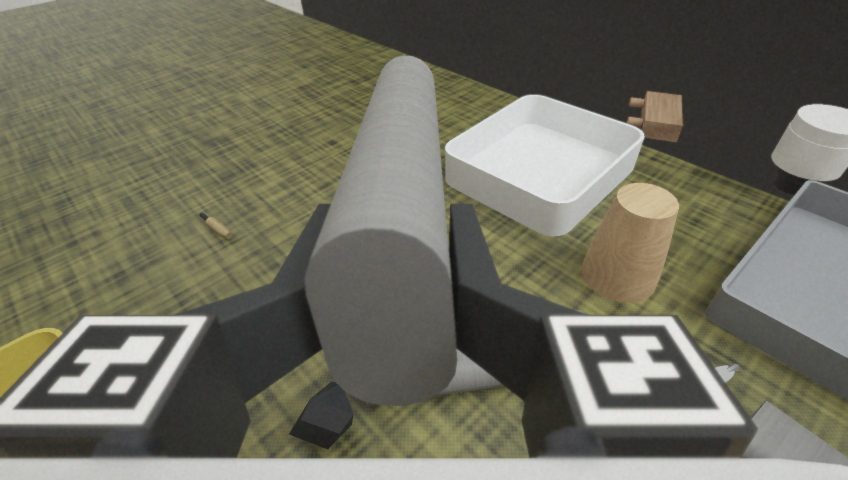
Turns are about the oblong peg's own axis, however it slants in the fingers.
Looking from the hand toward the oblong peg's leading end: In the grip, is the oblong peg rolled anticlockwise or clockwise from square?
Anticlockwise

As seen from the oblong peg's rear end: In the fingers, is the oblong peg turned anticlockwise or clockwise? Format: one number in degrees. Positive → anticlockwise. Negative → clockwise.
5

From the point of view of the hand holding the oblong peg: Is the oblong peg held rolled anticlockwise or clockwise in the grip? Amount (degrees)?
Anticlockwise, 5°
